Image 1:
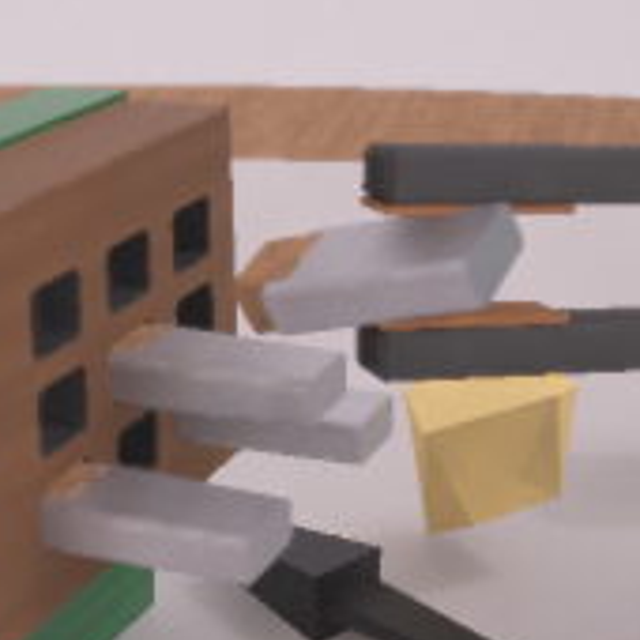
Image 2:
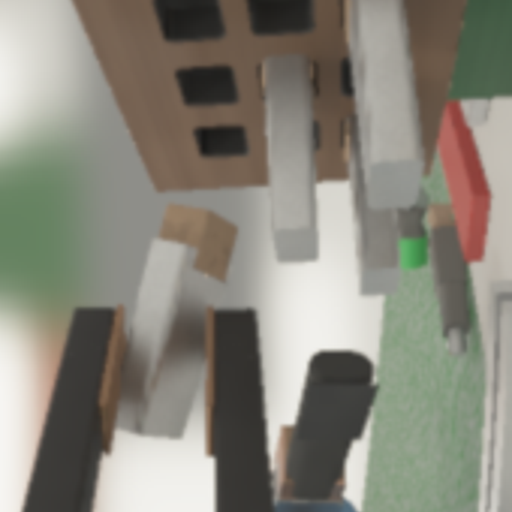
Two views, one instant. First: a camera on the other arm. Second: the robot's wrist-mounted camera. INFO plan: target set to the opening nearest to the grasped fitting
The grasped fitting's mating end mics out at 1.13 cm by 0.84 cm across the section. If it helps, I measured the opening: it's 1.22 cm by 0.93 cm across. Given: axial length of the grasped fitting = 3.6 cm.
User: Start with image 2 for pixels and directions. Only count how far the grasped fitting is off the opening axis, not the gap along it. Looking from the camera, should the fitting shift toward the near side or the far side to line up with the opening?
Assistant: Near side
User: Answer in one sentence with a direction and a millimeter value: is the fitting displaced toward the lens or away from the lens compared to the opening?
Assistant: It is displaced 4.0 mm away from the lens.
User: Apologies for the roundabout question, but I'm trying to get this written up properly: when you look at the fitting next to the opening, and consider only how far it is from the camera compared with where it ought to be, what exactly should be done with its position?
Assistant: Move it closer to the camera
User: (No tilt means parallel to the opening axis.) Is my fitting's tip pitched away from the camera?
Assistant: No.
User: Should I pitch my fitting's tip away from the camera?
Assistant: Yes.
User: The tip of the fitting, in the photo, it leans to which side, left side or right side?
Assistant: right
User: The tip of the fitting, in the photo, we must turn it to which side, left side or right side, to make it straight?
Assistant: left
